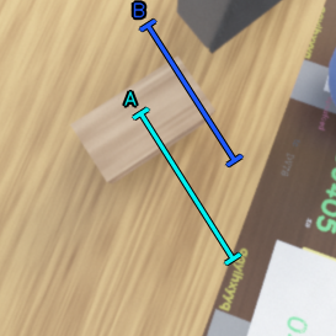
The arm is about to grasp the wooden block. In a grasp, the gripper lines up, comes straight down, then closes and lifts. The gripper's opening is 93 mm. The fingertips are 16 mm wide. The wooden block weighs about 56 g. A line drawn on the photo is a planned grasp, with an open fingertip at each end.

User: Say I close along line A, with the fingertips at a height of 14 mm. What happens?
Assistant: A finger hits the wooden block on the way in.
